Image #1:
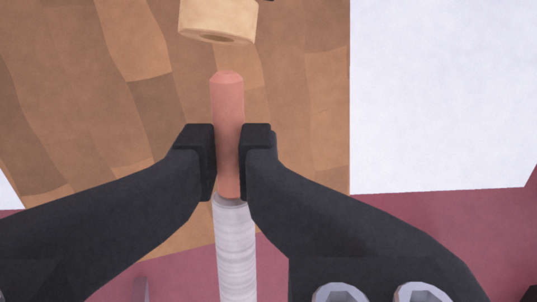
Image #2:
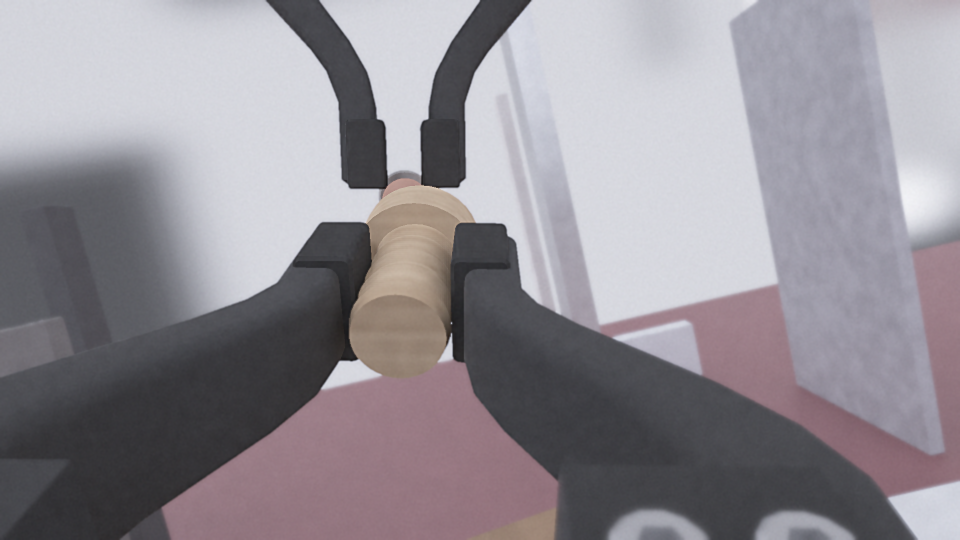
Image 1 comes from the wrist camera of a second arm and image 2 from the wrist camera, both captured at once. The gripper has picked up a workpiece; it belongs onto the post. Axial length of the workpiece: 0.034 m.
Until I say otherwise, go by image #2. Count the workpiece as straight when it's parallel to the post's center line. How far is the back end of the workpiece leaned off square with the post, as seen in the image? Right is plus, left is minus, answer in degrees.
-7°
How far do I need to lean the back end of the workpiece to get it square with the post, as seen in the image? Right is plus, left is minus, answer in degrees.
7°
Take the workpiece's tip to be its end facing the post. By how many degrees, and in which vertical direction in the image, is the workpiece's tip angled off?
16° up
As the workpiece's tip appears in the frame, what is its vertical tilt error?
Tip tilted up
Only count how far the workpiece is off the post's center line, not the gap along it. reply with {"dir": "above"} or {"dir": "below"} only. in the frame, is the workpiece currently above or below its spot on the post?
{"dir": "below"}
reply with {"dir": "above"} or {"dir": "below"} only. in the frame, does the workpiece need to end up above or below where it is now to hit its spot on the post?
{"dir": "above"}
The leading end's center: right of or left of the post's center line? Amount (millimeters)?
2.8 mm right
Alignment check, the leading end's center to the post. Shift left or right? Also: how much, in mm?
2.8 mm left
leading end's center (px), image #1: [216, 38]
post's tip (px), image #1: [225, 72]
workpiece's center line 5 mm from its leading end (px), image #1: [218, 19]
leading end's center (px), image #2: [422, 240]
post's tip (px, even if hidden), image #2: [405, 202]
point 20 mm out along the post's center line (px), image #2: [405, 206]
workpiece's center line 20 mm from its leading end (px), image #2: [409, 290]
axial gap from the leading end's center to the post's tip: 7.8 mm
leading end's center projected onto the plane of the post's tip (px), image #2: [421, 236]
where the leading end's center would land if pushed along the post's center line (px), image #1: [218, 67]
